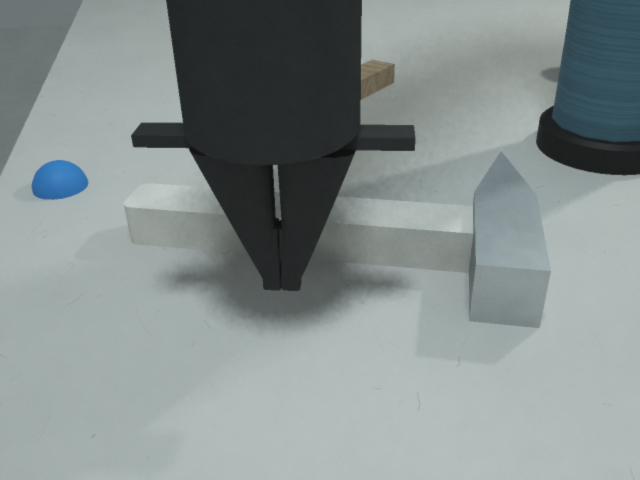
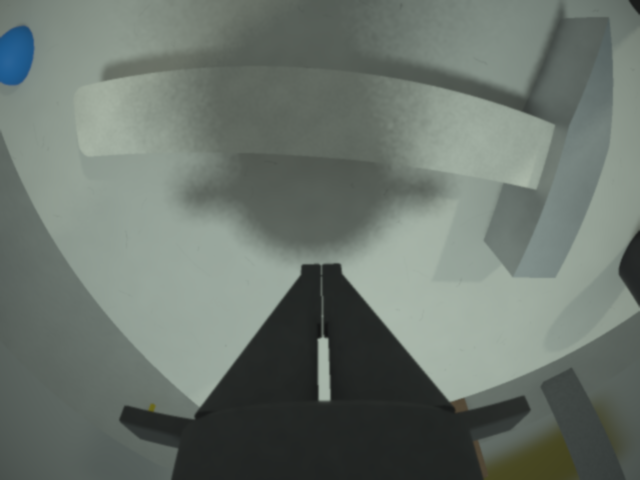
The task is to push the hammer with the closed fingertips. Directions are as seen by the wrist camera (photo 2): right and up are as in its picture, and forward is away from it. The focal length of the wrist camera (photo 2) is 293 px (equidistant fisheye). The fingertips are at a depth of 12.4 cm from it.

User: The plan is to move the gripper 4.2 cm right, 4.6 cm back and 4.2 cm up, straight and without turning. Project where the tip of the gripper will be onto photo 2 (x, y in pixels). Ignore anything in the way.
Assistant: (460, 145)

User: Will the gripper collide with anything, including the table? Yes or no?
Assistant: No
